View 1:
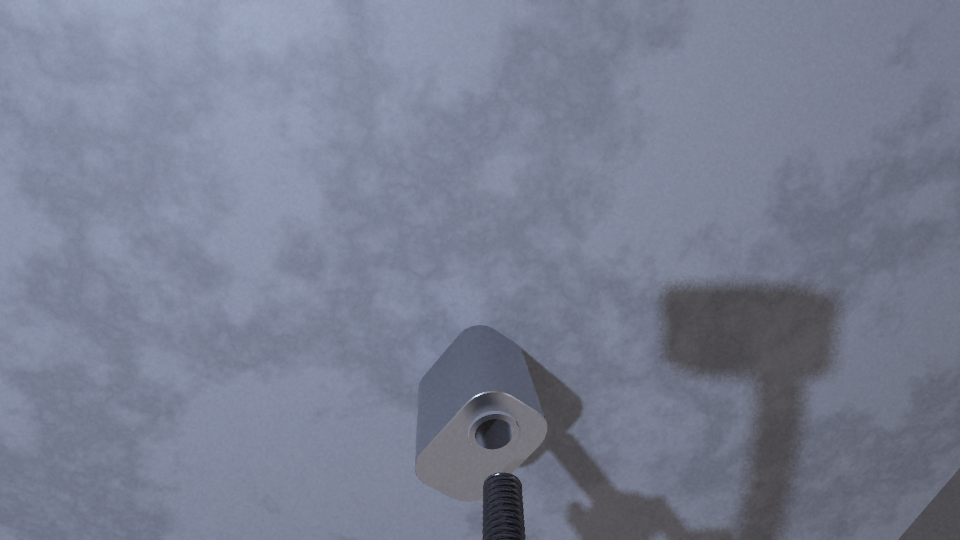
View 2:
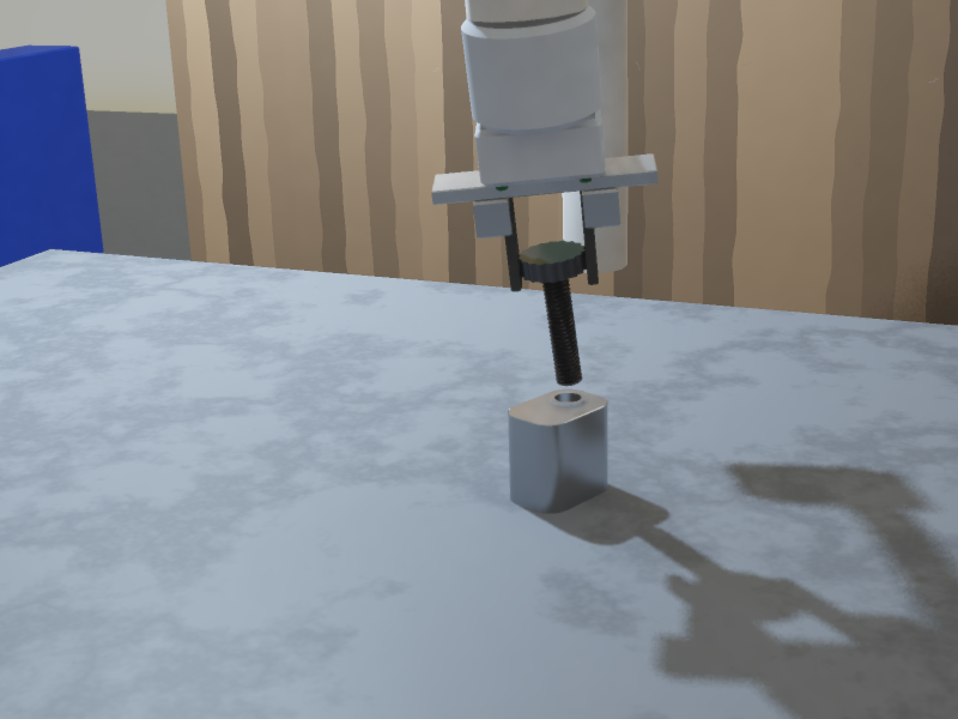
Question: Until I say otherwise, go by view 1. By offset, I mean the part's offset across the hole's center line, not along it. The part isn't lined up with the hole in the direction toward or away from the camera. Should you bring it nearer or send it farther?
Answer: Nearer

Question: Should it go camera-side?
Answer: Yes.

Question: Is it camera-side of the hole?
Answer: No.

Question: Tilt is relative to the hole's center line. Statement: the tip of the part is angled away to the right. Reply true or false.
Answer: true

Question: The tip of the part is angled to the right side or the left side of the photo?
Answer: It is angled to the right side.

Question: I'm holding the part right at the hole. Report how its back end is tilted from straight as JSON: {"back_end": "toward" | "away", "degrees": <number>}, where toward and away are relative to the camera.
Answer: {"back_end": "away", "degrees": 4}

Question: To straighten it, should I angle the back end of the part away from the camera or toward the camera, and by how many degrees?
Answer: Toward the camera, 4 degrees
